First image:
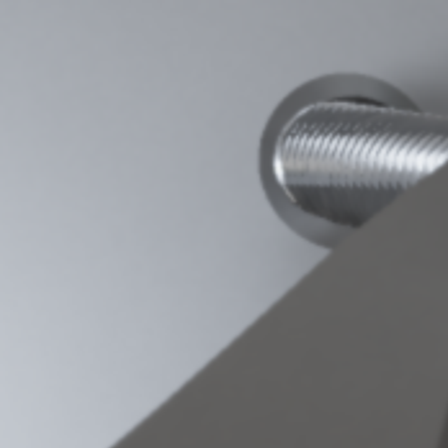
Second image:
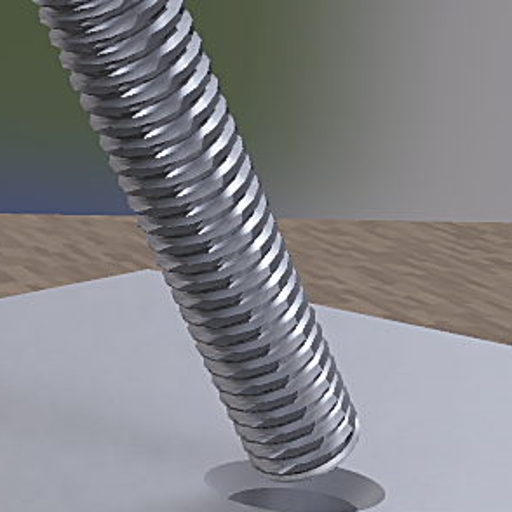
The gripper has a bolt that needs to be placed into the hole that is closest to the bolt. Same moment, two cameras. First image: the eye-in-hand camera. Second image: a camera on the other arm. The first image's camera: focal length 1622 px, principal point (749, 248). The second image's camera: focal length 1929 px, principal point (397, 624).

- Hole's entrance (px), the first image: (348, 162)
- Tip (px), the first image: (330, 158)
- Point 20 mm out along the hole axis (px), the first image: (281, 175)
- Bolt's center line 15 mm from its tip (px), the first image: (396, 174)
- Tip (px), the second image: (307, 446)
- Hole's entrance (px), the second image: (295, 485)
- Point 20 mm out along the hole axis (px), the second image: (316, 250)
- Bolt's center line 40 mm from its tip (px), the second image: (119, 24)
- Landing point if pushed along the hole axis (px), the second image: (303, 486)
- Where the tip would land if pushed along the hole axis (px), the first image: (341, 157)
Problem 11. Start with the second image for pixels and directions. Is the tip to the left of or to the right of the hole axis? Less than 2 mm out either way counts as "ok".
ok
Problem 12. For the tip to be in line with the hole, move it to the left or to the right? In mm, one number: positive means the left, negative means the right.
0.7
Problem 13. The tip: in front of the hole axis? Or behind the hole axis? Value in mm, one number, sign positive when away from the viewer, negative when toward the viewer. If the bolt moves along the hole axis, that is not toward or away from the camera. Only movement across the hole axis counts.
0.1
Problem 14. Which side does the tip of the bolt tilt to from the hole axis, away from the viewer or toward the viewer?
Away
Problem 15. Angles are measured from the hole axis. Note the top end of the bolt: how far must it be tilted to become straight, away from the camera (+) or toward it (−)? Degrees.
24°
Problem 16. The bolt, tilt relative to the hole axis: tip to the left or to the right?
Right
